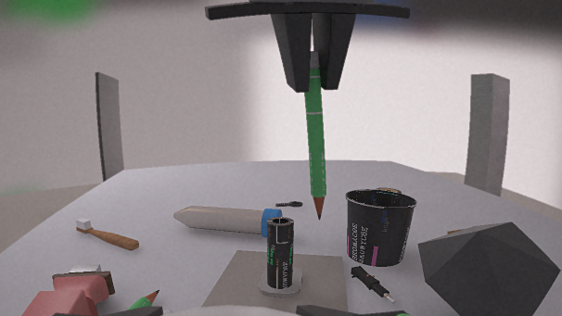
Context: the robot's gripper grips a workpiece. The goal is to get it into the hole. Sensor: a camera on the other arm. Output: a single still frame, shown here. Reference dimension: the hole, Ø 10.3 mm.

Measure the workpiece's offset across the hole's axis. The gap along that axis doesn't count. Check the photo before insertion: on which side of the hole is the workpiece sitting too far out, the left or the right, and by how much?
The right, 24.3 mm
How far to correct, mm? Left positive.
24.3 mm
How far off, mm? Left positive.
-24.3 mm
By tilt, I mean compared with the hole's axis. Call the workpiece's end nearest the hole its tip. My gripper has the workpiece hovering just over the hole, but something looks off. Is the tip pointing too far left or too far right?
Too far right.
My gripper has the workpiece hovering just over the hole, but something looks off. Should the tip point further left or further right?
Further left.
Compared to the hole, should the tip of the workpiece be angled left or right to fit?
Left.
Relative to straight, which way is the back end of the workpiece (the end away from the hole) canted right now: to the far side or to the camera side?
Camera side
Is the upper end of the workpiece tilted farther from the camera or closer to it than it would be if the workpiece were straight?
closer
